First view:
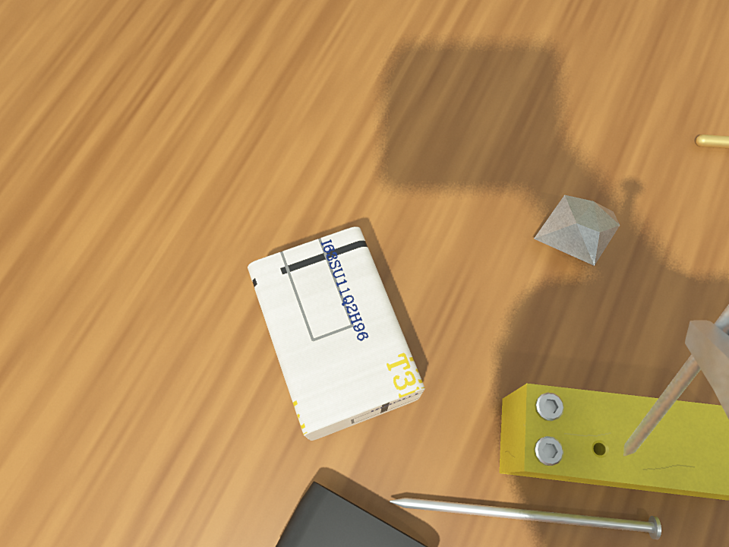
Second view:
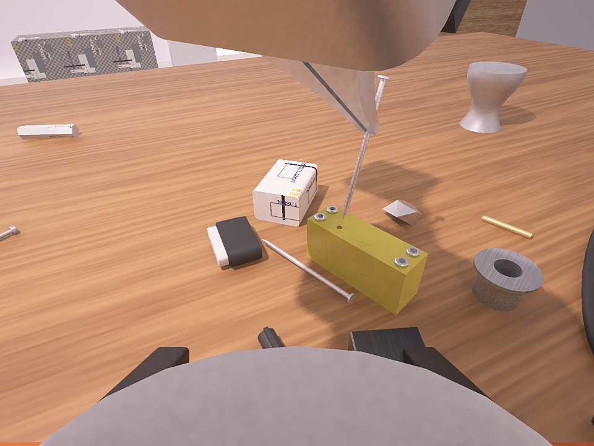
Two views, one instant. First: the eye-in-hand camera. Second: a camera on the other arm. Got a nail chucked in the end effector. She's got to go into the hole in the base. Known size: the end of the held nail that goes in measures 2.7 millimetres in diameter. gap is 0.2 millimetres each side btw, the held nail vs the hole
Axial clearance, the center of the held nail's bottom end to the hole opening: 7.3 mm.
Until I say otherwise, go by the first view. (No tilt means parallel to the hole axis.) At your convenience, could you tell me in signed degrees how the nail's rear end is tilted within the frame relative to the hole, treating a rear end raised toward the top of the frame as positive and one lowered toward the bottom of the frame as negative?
+21°
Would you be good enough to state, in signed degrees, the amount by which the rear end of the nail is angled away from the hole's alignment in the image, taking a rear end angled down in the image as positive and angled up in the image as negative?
-21°
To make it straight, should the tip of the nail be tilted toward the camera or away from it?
The tip should be tilted 3° away from the camera.
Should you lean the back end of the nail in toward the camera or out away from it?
toward
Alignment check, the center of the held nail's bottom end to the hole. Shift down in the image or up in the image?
Up
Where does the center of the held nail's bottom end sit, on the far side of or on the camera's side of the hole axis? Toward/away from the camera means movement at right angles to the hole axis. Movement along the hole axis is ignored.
Far side
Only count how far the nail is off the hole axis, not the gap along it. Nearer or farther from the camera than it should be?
farther
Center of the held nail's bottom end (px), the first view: [624, 455]
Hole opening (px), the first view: [600, 448]
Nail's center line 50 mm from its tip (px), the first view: [721, 329]
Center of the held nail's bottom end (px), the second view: [342, 219]
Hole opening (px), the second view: [339, 226]
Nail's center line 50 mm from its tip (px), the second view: [370, 125]
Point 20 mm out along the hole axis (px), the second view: [341, 196]
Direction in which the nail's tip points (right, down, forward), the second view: [-0.22, 0.92, 0.33]
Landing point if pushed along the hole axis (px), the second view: [341, 230]
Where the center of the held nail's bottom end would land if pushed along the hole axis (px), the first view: [612, 456]
